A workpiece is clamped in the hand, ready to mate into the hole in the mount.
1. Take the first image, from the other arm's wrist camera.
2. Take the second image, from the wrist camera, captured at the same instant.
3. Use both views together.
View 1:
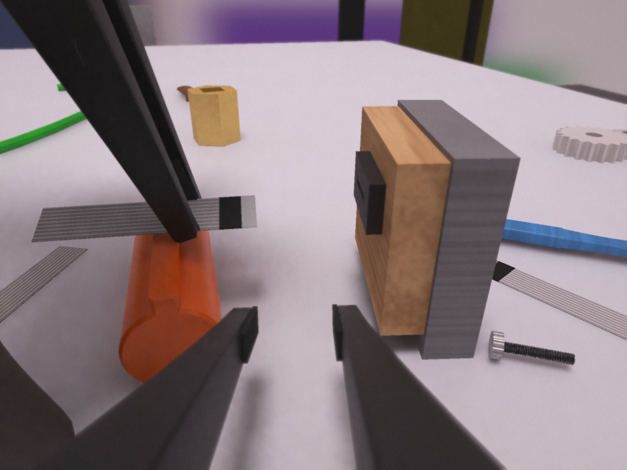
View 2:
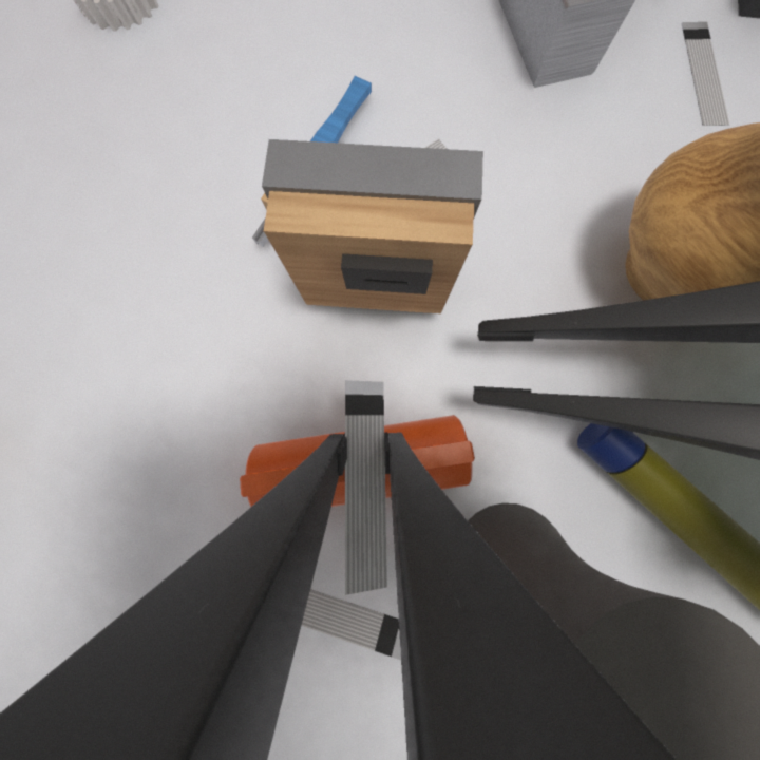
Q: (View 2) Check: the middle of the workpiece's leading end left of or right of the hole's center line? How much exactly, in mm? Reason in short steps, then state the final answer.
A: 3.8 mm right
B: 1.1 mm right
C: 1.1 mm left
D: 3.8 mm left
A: Tip at (364, 381), hole at (386, 281)
Gap along the axis ≈ 28.0 mm
Pushed straight in, it lands at (372, 292)
Its miss has a component of 12.8 px left
Scale that way ≈ 3.36 px/mm
Offset = 12.8 / 3.36 = 3.8 mm
So: D
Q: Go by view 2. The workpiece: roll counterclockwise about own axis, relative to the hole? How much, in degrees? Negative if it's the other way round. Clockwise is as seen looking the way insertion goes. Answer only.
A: -21
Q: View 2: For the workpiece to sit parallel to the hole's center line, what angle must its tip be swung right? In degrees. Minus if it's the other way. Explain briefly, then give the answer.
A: Tip at (364, 381)
50 mm back along its center line: (366, 564)
If it were straight, that would be at (348, 563)
The difference has a component of 17.4 px right
At about 3.72 px/mm, that's 17.4 / 3.72 = 4.7 mm
Its back end leans asin(4.7 / 50) = 5° that way, so its tip points left
So: +5
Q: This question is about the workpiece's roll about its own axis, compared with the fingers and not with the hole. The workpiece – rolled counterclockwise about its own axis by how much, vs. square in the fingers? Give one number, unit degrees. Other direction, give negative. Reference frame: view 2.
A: -21
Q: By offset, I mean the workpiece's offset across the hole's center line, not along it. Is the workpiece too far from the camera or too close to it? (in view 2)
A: Too far from the camera, by 7.7 mm.
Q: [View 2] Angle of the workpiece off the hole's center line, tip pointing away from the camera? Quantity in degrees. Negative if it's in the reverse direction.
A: 0
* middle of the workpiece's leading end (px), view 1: (256, 210)
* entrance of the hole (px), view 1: (360, 190)
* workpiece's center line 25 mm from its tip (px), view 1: (162, 216)
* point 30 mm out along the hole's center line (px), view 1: (245, 192)
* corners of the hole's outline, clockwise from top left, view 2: (364, 279), (407, 282), (407, 284), (364, 281)
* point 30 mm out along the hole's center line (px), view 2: (377, 384)
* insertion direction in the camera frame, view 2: [0.08, -0.98, 0.17]
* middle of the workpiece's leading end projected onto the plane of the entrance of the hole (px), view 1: (356, 209)
